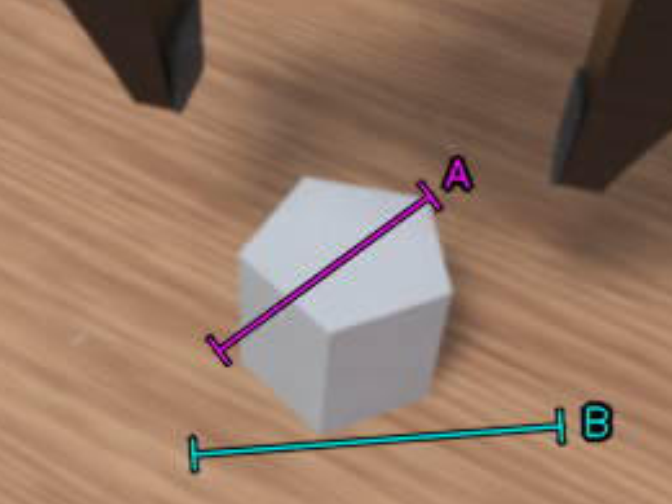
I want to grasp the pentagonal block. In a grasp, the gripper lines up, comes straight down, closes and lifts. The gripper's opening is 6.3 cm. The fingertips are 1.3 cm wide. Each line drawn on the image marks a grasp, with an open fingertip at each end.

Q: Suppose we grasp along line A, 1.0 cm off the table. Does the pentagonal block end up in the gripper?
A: Yes.
